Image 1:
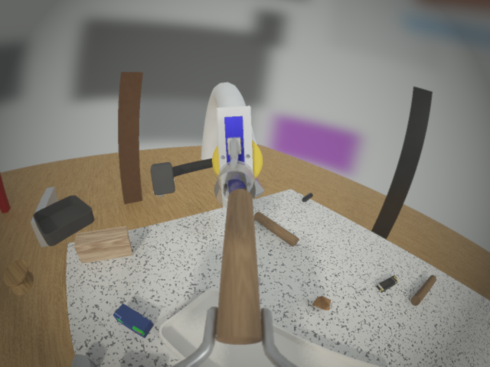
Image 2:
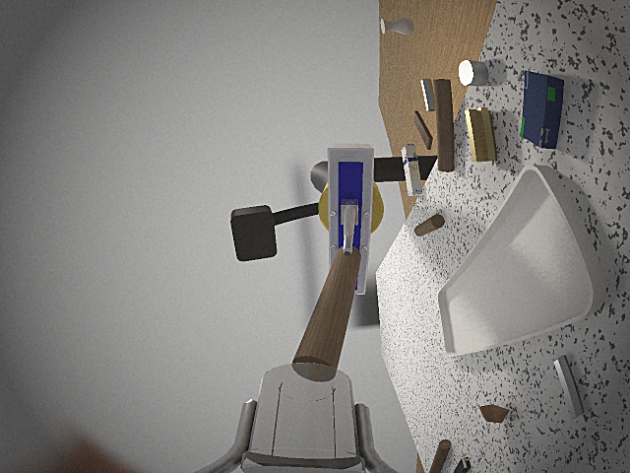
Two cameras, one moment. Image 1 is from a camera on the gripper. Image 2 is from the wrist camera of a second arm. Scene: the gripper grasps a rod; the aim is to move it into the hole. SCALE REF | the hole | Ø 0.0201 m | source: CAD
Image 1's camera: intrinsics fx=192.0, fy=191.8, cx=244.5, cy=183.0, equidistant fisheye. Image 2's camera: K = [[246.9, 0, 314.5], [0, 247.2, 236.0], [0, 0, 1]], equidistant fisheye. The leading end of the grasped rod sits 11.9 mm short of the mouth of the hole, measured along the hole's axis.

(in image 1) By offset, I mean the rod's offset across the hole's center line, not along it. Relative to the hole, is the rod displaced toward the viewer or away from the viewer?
Away from the viewer
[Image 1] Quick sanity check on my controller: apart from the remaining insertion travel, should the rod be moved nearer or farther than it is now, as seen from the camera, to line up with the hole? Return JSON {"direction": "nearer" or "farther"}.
{"direction": "nearer"}
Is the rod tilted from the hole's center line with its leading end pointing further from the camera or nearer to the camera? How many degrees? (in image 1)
nearer, 14 deg
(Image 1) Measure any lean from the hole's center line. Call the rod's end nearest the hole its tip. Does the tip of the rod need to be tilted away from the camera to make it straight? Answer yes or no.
yes
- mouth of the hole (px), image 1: (235, 191)
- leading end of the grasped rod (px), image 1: (240, 199)
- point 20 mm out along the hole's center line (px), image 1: (234, 200)
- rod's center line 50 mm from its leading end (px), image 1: (239, 250)
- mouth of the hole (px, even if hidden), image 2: (306, 387)
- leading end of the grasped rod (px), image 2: (313, 369)
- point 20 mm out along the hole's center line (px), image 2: (308, 349)
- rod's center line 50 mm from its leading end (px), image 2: (336, 299)
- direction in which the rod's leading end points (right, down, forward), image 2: [-0.25, 0.40, -0.88]
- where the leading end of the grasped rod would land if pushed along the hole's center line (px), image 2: (312, 393)
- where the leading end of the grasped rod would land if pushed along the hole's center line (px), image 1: (240, 193)
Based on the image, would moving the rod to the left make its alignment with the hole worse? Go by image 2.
No
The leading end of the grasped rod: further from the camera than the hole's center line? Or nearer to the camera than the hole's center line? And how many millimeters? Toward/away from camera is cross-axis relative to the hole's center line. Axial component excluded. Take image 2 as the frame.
further, 4.2 mm
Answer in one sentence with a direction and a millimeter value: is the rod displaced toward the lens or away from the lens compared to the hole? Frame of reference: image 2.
It is displaced 4.2 mm away from the lens.
